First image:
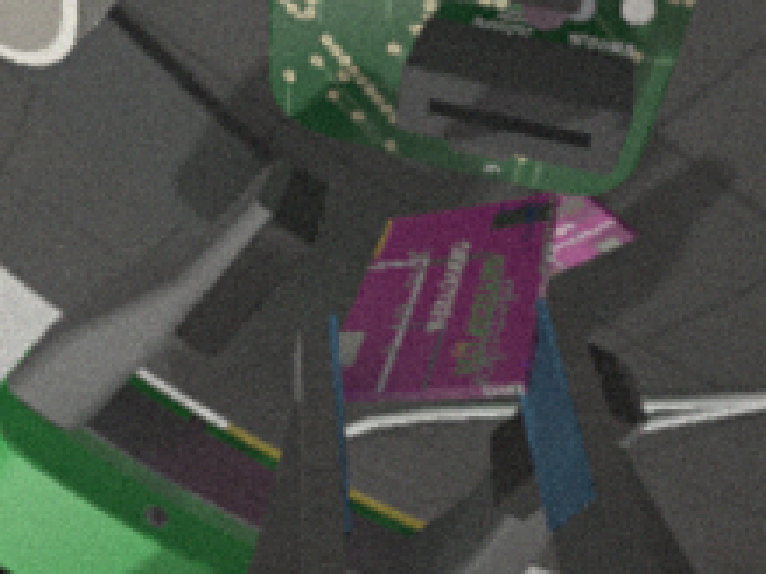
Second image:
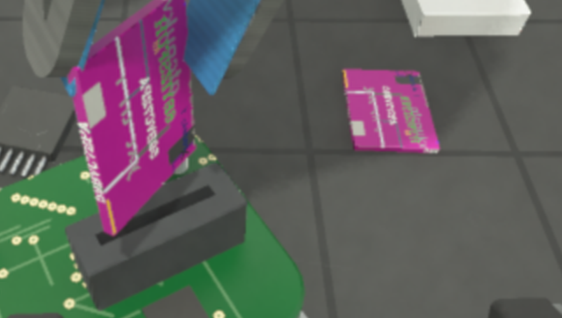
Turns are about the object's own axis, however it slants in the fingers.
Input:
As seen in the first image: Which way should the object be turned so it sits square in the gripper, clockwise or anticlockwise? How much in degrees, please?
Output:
26 deg clockwise
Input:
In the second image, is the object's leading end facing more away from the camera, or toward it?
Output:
away
